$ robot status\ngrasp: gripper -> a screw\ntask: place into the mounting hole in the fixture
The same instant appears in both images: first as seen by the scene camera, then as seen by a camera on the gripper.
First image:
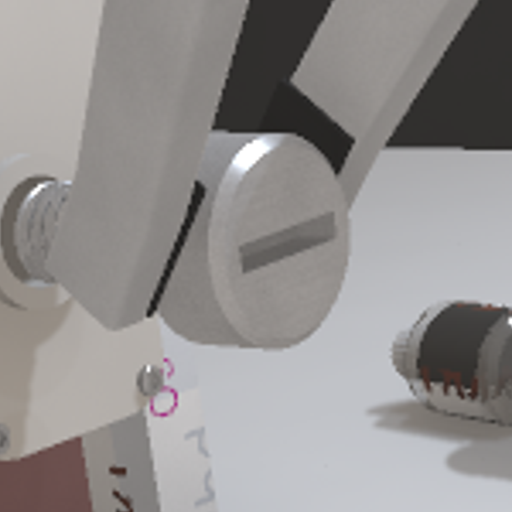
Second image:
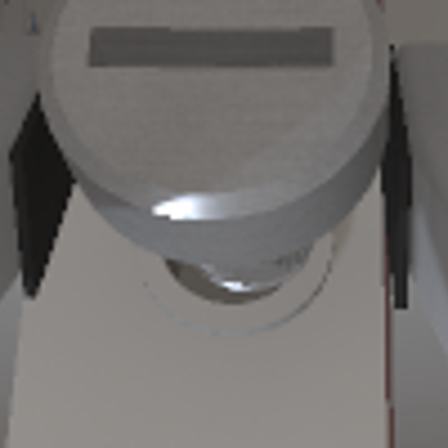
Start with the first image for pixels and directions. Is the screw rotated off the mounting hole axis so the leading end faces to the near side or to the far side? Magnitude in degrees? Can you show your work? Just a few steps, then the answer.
Leading end at (49, 232)
50 mm back along its center line: (249, 240)
If it were straight, that would be at (242, 236)
The difference has a component of 7.4 px to the far side
At about 3.88 px/mm, that's 7.4 / 3.88 = 1.9 mm
Its tail end leans asin(1.9 / 50) = 2° that way, so its leading end points to the near side
Answer: 2° to the near side
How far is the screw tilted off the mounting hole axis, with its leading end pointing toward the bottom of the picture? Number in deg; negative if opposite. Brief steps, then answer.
Leading end at (49, 232)
50 mm back along its center line: (249, 240)
If it were straight, that would be at (242, 236)
The difference has a component of 3.9 px toward the bottom of the picture
At about 5.67 px/mm, that's 3.9 / 5.67 = 0.7 mm
Its tail end leans asin(0.7 / 50) = 1° that way, so its leading end points toward the top of the picture
Answer: -1
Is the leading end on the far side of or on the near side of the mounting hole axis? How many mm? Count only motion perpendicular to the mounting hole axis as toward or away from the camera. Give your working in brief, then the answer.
The first image: leading end at (49, 232), mounting hole at (41, 231)
The second image: leading end at (249, 231), mounting hole at (232, 238)
Let g be the gap along the axis, d the offset away from the first image's camera, and s the offset downward in the first image
s ≈ 0.0 mm
In the first image it looks 1.6 mm out along the axis: 0.68 g + 0.73 d = 1.6
In the second image it looks 2.7 mm across the axis (right is positive): -0.91 d + 0.42 s = 2.7
Solving: g = 5.5 mm, d = -3.0 mm
Answer: 3.0 mm to the near side
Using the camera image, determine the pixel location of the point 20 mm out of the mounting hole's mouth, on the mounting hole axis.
(114, 233)
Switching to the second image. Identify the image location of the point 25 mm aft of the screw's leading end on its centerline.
(235, 169)
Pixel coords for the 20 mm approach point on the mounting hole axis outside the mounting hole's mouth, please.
(224, 194)
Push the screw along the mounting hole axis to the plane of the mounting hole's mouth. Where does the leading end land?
(251, 242)
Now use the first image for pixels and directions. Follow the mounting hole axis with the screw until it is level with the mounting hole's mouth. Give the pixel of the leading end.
(29, 231)
